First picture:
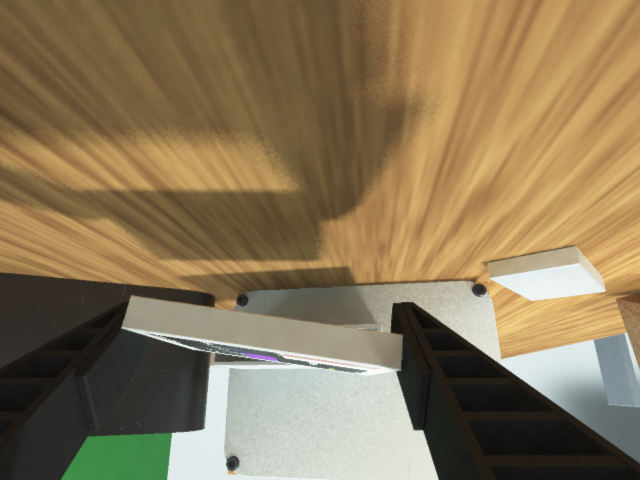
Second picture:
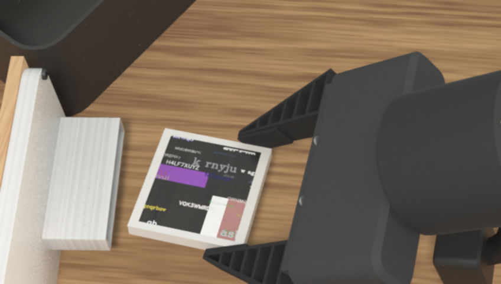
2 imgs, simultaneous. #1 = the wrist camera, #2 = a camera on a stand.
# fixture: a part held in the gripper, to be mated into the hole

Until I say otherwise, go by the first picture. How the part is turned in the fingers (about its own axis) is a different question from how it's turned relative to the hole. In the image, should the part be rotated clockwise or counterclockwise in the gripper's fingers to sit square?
counterclockwise
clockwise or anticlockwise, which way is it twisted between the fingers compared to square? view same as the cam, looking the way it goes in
clockwise
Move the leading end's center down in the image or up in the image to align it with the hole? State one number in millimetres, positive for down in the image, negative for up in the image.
-4.0
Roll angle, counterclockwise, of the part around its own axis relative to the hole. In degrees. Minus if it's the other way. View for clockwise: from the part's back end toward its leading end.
-8
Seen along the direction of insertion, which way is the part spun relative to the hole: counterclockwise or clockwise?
It's spun clockwise.
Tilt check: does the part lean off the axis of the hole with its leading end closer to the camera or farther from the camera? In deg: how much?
Farther, 11°
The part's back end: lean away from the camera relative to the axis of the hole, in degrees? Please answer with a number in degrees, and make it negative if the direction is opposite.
-11
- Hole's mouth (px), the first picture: x=293, y=345
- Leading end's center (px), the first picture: x=281, y=351
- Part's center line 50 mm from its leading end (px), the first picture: x=267, y=337
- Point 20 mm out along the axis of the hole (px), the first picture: x=280, y=340
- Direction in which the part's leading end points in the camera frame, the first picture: [0.00, 0.33, 0.94]
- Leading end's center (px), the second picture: x=147, y=179
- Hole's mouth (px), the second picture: x=115, y=182
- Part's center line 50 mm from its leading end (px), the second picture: x=235, y=196
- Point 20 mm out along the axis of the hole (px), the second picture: x=151, y=183
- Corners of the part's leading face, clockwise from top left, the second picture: x=164, y=128, x=165, y=136, x=128, y=233, x=127, y=225
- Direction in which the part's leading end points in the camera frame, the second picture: [-0.97, -0.19, 0.15]
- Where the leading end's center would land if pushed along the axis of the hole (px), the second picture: x=114, y=178
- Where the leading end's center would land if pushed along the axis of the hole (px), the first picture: x=292, y=355
